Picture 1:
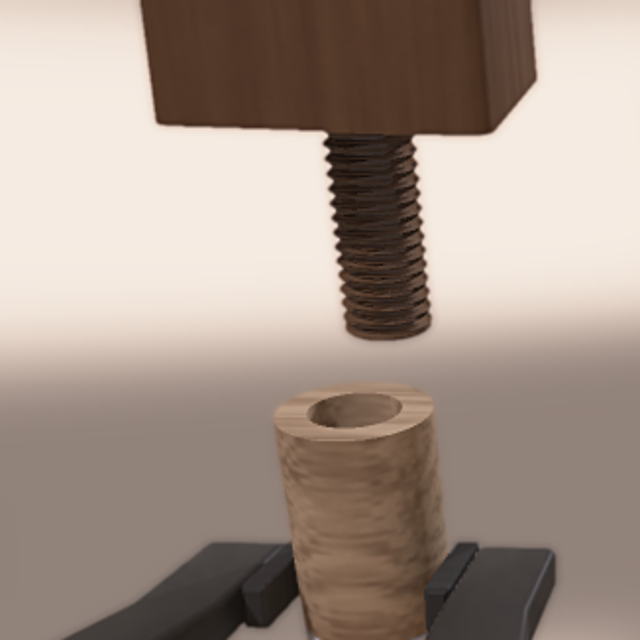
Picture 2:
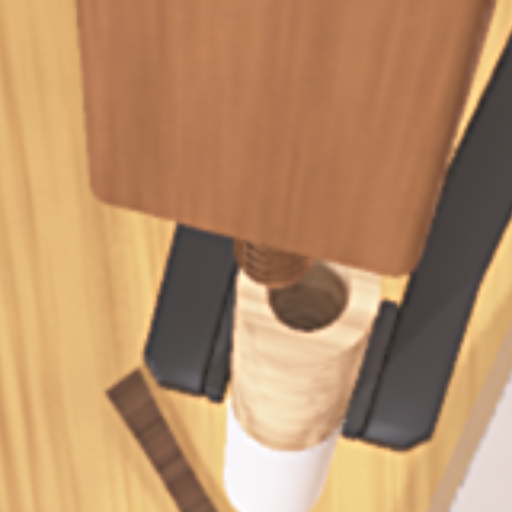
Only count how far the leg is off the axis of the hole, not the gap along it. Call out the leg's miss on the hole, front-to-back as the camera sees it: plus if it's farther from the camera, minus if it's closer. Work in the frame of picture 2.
-1.0 mm
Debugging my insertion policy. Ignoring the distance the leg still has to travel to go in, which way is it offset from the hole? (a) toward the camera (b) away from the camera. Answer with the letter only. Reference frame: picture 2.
a
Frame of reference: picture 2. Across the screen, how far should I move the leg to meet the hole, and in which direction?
3.7 mm to the right
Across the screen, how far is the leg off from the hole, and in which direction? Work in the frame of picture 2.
3.7 mm to the left
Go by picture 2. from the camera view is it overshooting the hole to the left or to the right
to the left
